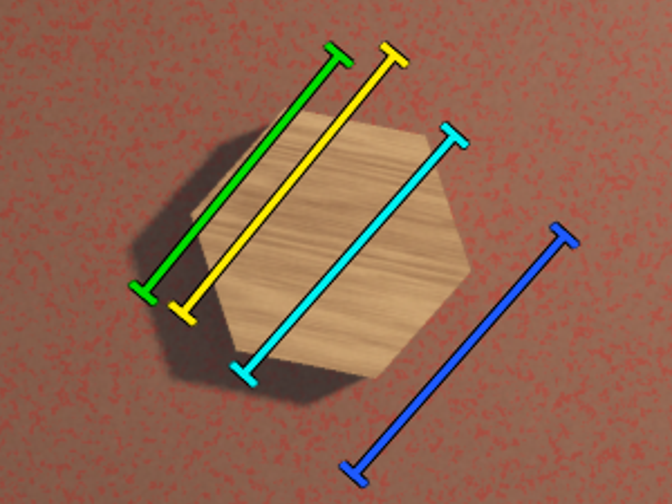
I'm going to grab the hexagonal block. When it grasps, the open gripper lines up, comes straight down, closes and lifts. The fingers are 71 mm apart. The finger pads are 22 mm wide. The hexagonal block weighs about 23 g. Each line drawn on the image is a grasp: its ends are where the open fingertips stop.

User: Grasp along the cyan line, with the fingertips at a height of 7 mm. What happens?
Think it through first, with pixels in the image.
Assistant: Open fingertips: [243, 374] and [454, 135]
Way in: clear.
The fingers overlap it by 8 mm from their tips.
Width at the pads: 61 mm
Once gripped, the pads press on it head-on.
Weight: about 23 g
Center of mass: [332, 243], 4 mm horizontally from the middle of where it's gripped
The pads can hold that.
Answer: It's held firmly, and lifts cleanly.
